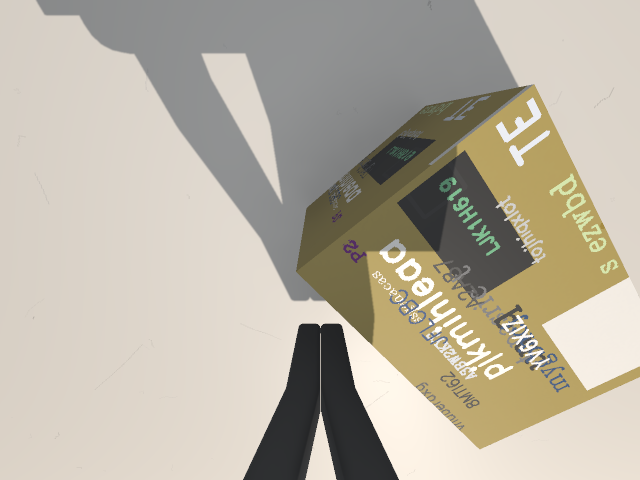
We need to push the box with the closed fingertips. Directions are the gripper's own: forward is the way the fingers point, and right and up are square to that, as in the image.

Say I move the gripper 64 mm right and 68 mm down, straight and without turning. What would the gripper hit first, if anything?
Nothing

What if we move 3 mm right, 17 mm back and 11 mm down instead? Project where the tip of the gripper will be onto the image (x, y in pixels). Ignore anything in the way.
(327, 394)

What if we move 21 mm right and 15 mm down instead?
(368, 363)
